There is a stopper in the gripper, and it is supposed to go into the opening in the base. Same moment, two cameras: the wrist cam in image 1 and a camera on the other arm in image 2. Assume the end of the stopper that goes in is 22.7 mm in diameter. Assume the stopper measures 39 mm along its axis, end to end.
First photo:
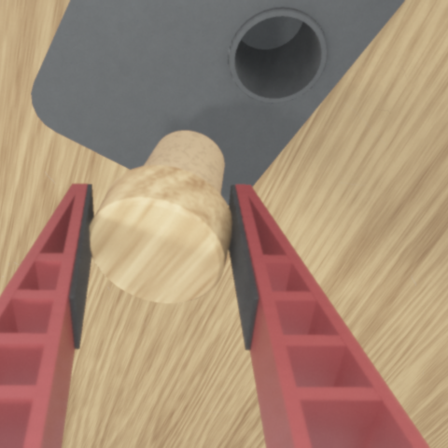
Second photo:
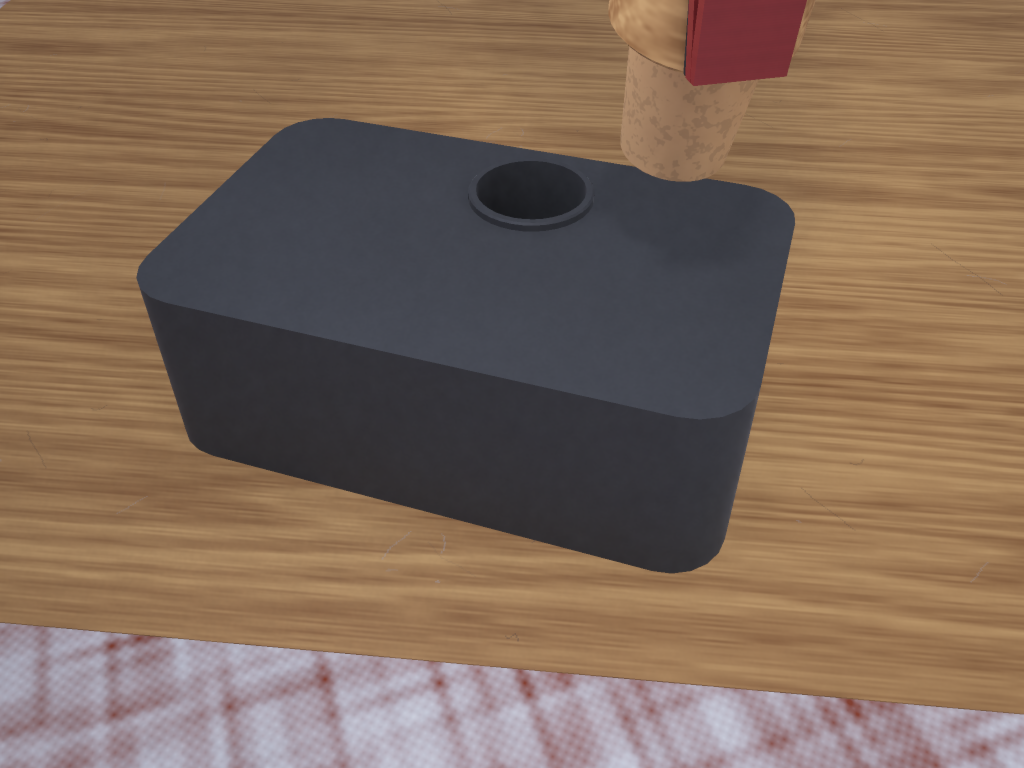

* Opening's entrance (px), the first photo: [277, 59]
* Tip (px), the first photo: [188, 161]
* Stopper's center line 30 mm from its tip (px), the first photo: [162, 232]
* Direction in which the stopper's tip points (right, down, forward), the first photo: [0.25, -0.63, 0.74]
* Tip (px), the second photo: [673, 146]
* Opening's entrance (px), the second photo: [531, 188]
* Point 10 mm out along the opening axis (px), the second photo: [531, 146]
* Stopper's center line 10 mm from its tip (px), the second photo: [684, 100]
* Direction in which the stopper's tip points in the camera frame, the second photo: [-0.07, 0.62, 0.78]
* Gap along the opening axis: 20 mm
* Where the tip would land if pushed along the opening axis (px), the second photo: [661, 238]
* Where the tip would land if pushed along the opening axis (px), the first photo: [191, 126]
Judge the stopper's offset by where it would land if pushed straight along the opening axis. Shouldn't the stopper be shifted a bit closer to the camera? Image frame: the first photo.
Yes
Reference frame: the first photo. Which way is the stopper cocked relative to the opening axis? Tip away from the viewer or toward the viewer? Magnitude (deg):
Toward, 1 deg
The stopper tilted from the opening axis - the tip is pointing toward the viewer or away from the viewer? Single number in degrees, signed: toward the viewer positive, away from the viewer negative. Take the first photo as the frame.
1
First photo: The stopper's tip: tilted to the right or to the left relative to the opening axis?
Right
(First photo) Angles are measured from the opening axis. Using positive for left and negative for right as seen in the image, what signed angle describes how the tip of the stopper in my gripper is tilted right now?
-10°
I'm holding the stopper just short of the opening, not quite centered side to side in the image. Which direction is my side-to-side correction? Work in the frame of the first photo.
Rightward.
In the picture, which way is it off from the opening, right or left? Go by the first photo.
left
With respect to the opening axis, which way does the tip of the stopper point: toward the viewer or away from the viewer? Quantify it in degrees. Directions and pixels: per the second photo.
Away, 8 deg
